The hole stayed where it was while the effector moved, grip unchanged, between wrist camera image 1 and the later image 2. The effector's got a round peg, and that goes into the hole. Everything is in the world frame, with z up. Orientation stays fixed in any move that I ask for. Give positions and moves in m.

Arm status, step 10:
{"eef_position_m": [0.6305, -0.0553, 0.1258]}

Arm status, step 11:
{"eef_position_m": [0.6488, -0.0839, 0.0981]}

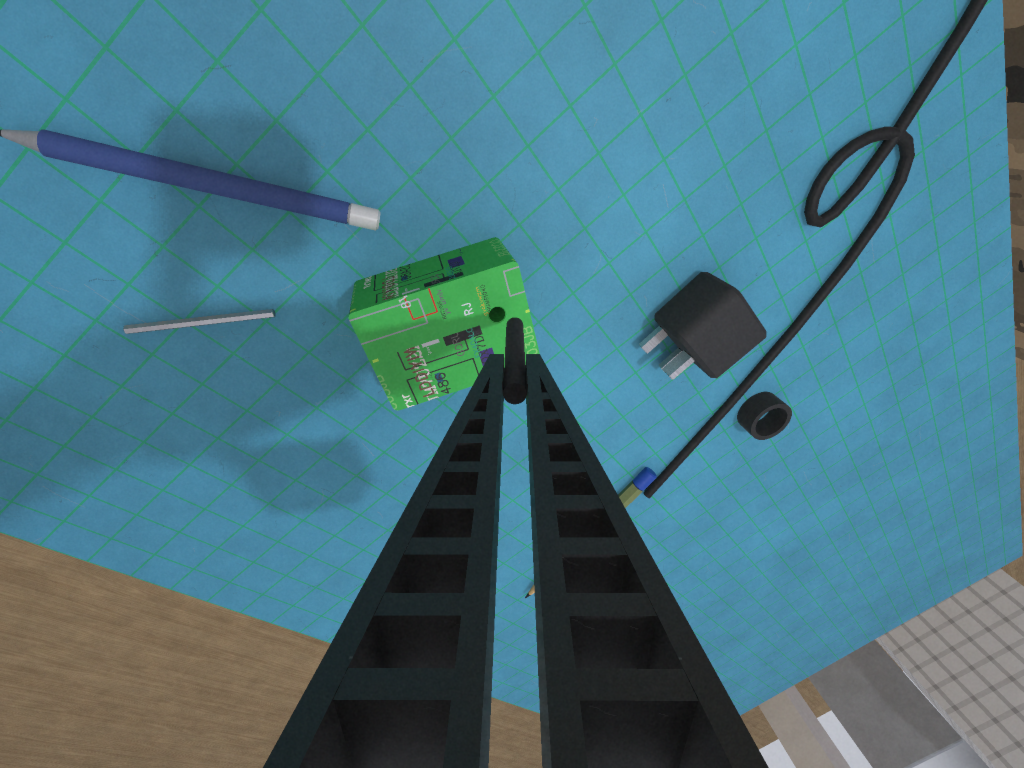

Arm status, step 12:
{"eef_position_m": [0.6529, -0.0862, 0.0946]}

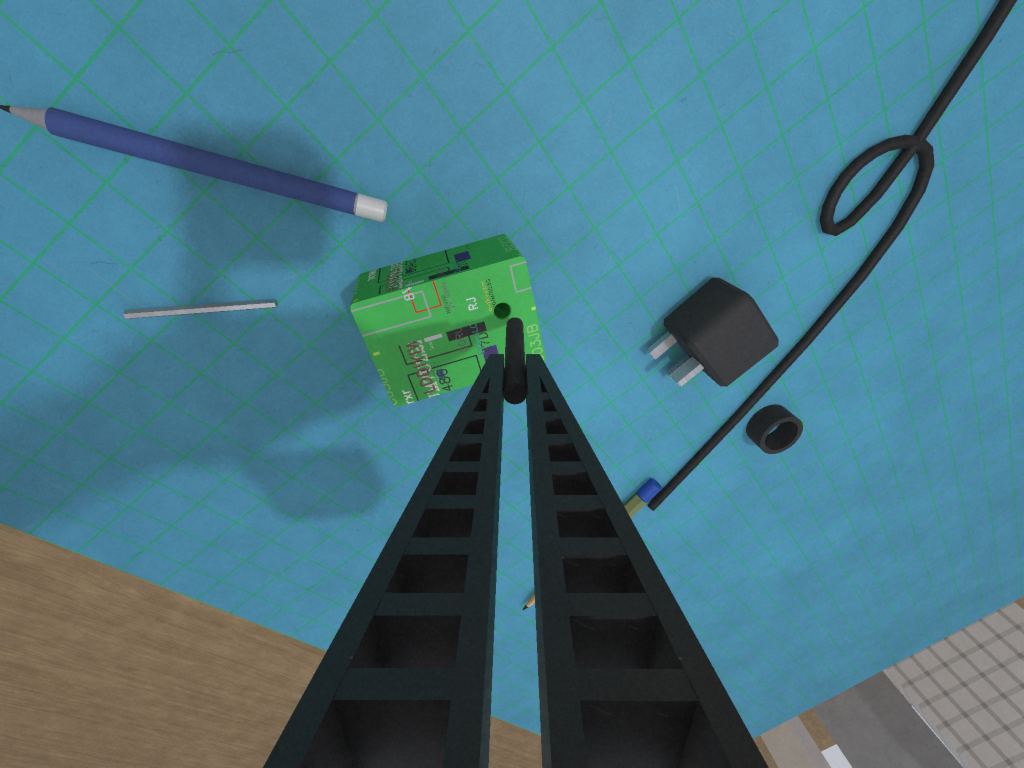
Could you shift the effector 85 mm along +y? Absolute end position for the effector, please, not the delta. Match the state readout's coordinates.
[0.6529, -0.0012, 0.0946]

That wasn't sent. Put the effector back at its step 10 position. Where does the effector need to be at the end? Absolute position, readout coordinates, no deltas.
[0.6305, -0.0553, 0.1258]
